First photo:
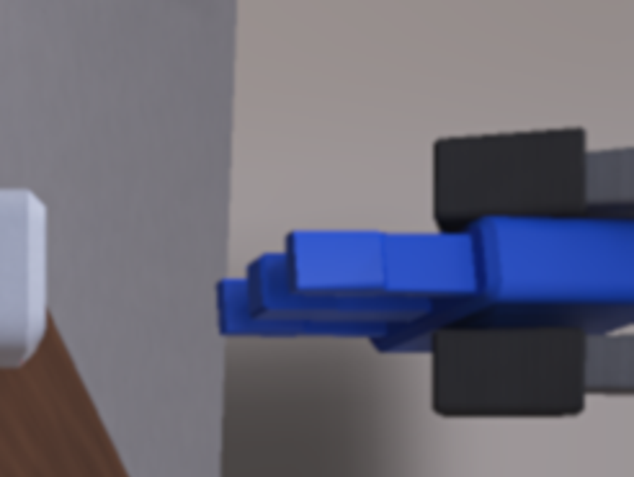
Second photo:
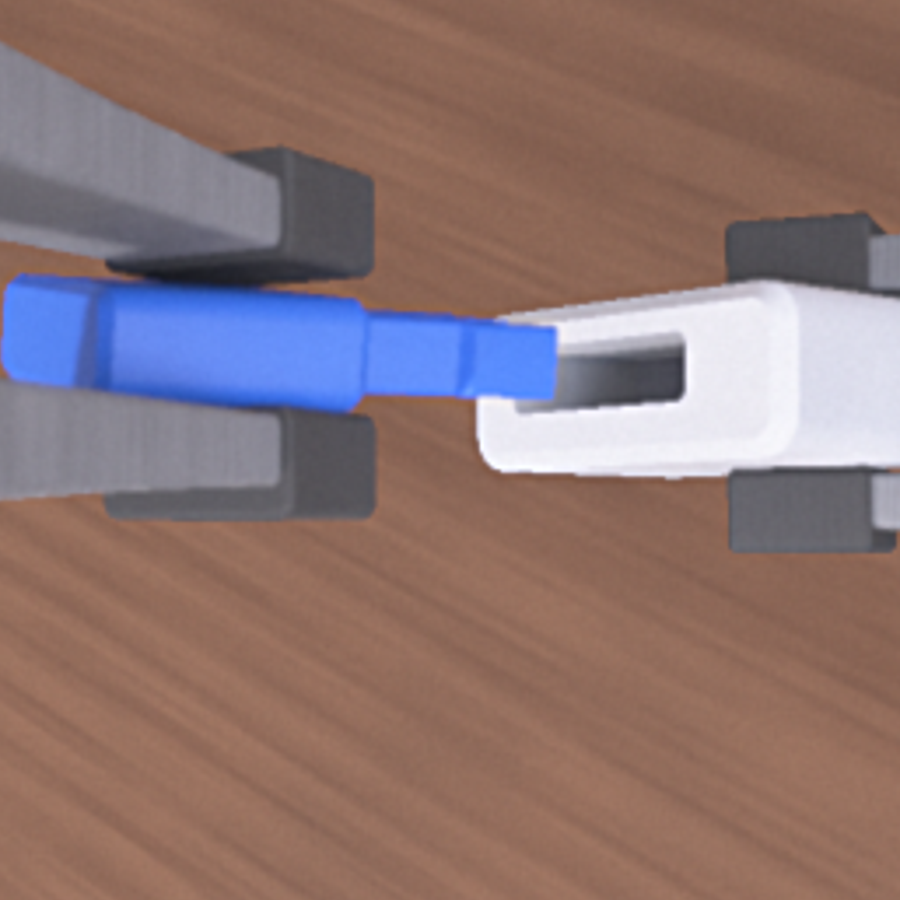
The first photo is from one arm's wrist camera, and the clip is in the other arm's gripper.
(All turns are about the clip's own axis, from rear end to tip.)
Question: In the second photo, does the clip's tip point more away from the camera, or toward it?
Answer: Away
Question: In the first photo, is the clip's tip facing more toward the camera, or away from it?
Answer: Toward
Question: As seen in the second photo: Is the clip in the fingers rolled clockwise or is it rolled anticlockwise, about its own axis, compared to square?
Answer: Clockwise
